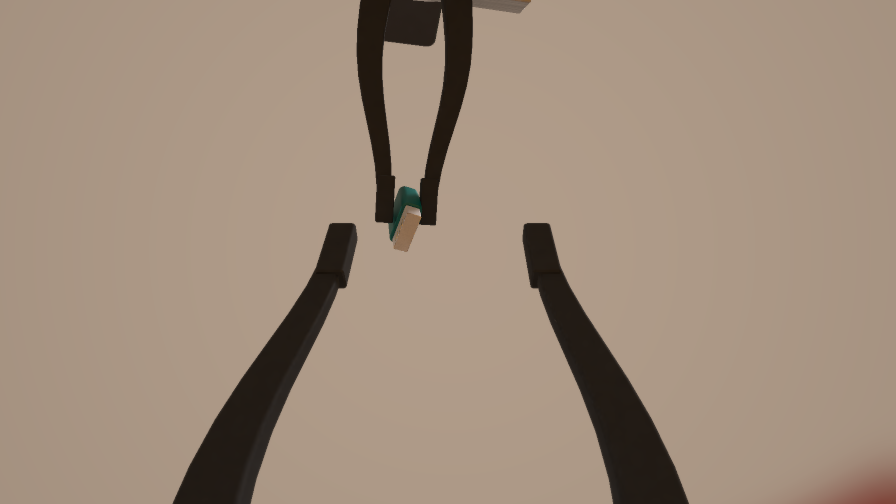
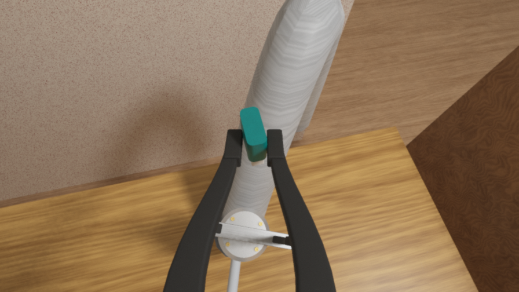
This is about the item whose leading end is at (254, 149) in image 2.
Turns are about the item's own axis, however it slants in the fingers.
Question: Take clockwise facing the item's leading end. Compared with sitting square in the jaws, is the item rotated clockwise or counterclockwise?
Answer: clockwise

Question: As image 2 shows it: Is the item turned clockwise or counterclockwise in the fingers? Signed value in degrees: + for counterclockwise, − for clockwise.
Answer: 14
